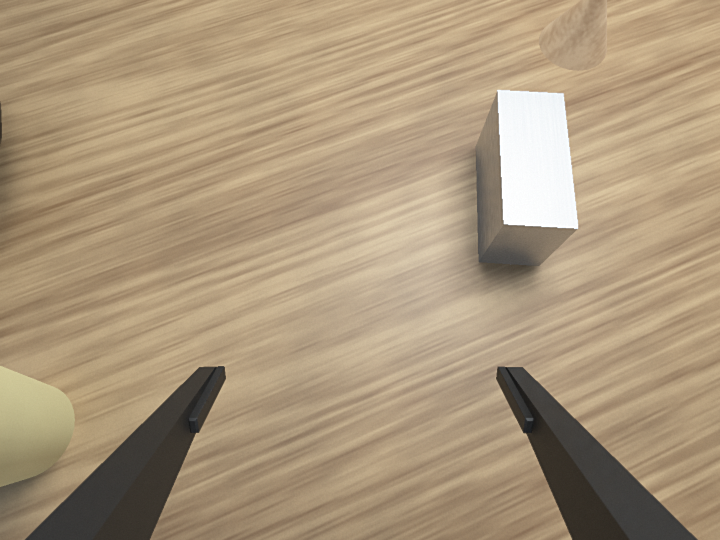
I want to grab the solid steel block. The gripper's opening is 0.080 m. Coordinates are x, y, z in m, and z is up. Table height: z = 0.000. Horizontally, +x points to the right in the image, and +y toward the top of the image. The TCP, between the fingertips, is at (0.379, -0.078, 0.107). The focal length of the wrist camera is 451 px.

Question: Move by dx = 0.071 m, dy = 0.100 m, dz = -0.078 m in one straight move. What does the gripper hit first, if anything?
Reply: The solid steel block
